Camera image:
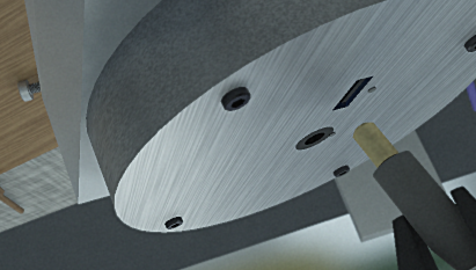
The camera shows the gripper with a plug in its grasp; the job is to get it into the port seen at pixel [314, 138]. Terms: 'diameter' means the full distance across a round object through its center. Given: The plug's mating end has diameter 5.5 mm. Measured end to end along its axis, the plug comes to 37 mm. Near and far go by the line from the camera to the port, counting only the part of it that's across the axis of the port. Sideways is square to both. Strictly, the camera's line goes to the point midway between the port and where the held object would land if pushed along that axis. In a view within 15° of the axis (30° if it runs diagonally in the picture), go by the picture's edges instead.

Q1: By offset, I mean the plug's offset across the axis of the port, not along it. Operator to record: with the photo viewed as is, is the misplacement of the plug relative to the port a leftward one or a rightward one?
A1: Rightward
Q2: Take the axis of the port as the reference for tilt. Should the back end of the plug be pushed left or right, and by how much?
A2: Left, 7°
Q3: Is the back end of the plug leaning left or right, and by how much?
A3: Right, 7°
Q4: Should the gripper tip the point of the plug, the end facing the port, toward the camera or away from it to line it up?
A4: Toward the camera
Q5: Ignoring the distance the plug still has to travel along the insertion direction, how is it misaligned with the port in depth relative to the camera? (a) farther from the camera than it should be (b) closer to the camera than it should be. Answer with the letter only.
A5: b
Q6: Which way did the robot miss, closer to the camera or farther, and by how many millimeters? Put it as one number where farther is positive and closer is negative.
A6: -17 mm
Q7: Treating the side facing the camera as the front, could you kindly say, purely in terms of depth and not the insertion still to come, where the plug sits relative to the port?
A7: In front of it
